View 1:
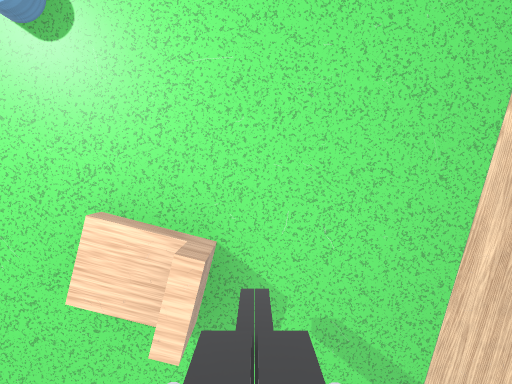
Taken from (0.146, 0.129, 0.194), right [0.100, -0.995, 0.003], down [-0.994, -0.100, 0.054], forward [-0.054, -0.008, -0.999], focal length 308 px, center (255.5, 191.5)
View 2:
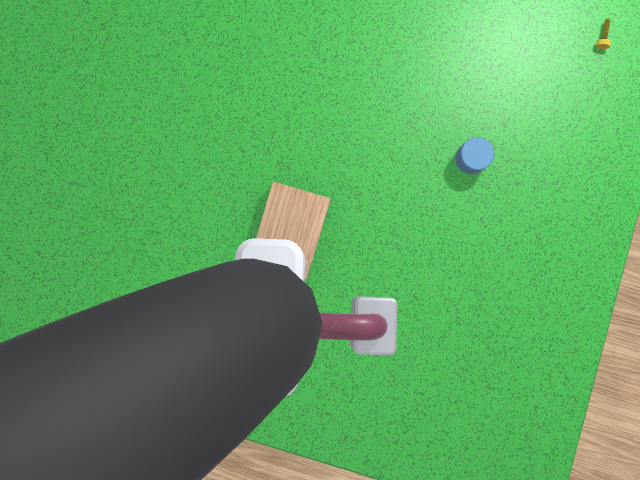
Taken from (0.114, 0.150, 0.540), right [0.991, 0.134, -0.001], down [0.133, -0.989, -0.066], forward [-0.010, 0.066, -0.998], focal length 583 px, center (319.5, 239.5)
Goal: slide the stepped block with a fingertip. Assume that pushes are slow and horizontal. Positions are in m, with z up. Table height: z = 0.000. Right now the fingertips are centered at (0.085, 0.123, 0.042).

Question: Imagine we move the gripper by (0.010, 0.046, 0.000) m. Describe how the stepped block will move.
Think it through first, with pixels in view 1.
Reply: The push goes from (254, 297) to (165, 269).
In view 1, it goes mostly left.
The center of mass is at (153, 277). Projected to the push's height, it's at (135, 295).
The push's line passes above the center of mass.
Pushing left, above the center of mass, turns it counterclockwise.
Answer: It slides, and turns counterclockwise by about 20° (seen from above).

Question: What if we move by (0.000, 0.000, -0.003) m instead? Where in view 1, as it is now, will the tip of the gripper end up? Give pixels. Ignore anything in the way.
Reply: (255, 295)

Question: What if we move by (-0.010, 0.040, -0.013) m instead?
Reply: (180, 299)

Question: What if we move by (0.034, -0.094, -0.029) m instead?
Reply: (417, 238)
